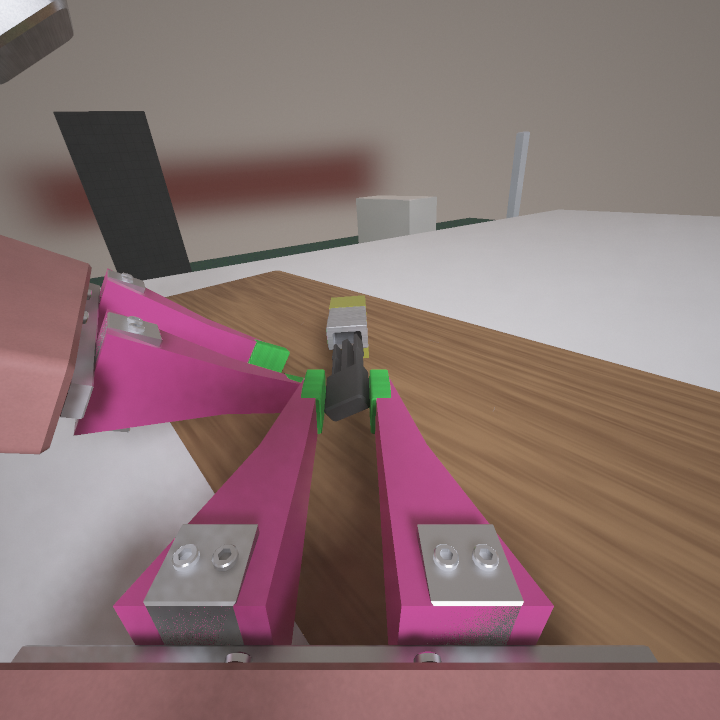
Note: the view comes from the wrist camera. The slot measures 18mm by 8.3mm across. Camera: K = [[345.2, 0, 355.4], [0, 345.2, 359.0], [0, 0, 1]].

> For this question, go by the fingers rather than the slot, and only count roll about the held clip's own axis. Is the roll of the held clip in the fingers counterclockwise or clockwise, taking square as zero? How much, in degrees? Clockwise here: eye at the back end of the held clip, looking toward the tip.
31 deg counterclockwise
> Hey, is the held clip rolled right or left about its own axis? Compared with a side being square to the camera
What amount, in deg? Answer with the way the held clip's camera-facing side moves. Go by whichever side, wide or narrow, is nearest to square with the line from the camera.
33 deg left
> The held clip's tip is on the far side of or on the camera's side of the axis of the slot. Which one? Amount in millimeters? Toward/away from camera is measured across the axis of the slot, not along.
4.5 mm to the camera's side
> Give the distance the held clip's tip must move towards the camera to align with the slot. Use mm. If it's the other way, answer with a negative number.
-4.5
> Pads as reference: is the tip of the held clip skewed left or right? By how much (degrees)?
0 deg
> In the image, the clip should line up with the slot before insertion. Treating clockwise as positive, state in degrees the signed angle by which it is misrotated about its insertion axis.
-27°
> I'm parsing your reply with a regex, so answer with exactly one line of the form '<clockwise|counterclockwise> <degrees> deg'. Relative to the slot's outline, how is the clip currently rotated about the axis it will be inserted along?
counterclockwise 27 deg
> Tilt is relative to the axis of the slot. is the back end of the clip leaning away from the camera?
yes
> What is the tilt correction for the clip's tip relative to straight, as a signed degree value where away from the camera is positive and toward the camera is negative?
+11°
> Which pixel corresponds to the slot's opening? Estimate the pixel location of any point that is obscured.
[347, 337]
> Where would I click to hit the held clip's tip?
[348, 343]
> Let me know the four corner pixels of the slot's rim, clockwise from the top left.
[332, 332], [361, 330], [362, 343], [333, 344]
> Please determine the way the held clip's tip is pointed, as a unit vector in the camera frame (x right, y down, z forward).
[-0.01, -0.63, 0.78]
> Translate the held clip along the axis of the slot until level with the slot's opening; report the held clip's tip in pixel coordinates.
[348, 331]
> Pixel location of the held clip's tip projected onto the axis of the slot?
[346, 350]
